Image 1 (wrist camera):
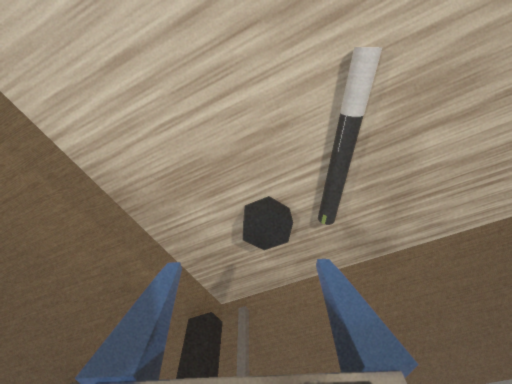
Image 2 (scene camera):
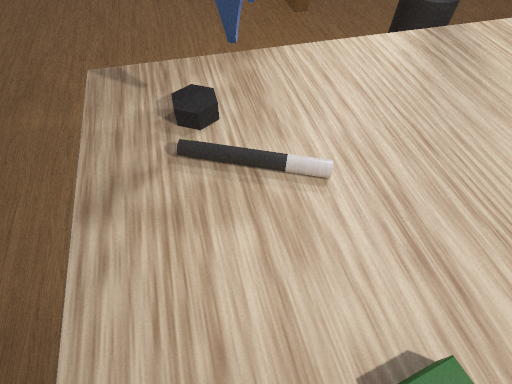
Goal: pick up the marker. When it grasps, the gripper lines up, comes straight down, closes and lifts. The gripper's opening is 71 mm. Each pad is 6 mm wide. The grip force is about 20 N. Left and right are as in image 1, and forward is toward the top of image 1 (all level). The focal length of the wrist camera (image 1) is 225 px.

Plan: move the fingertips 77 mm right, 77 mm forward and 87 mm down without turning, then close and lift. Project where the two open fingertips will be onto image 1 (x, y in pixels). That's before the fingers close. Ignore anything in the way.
(309, 76) and (414, 77)

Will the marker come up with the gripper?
Yes.
